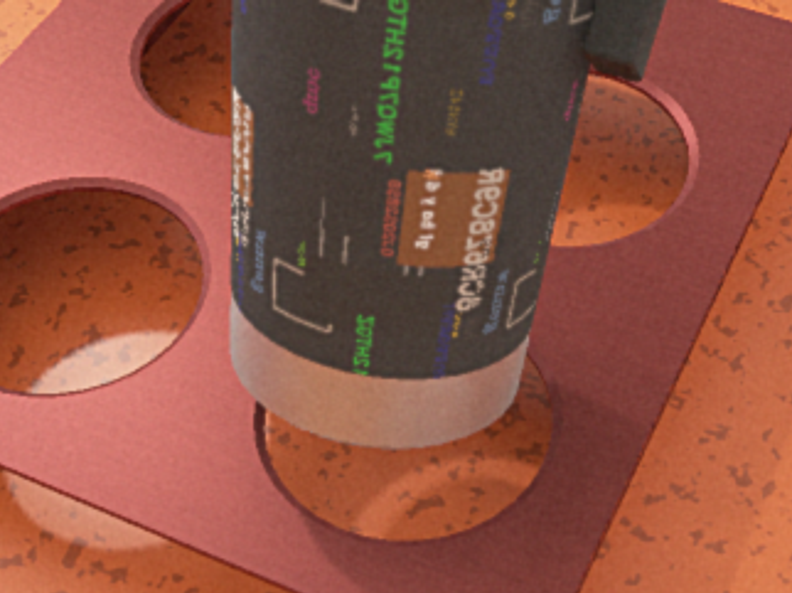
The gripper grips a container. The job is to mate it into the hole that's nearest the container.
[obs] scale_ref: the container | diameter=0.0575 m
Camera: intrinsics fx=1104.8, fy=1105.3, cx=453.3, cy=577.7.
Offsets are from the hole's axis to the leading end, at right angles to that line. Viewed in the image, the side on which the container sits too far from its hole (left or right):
Left
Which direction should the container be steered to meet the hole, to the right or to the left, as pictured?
It should be steered to the right.
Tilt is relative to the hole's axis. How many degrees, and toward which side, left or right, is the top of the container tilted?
10 degrees, right
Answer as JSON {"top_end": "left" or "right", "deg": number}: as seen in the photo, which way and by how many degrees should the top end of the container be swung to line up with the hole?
{"top_end": "left", "deg": 10}
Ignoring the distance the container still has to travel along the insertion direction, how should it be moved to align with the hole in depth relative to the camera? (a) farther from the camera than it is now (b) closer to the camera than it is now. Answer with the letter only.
b
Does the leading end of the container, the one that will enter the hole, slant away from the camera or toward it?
toward
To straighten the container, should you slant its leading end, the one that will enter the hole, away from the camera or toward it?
away
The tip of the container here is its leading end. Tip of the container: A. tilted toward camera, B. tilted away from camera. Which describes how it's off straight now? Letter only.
A
